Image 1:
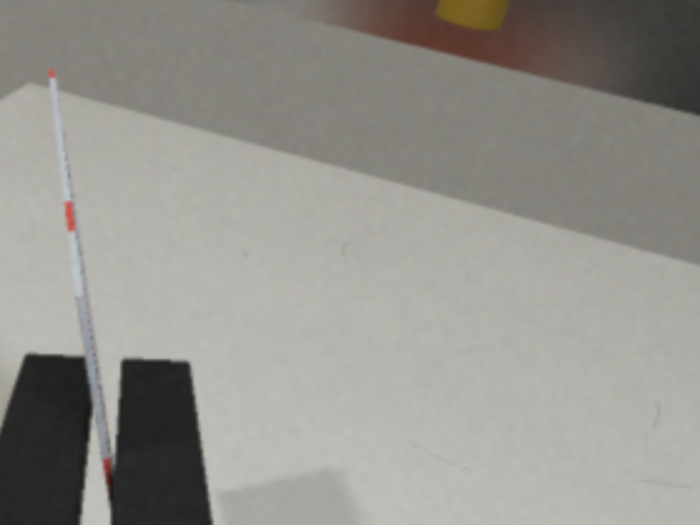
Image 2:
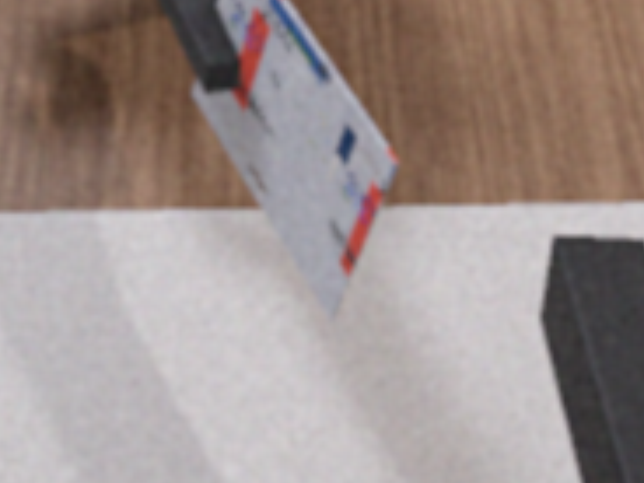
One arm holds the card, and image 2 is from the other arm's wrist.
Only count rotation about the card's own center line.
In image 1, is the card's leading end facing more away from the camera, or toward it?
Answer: Away
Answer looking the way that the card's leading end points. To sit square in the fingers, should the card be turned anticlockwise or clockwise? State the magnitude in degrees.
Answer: Clockwise, 9°
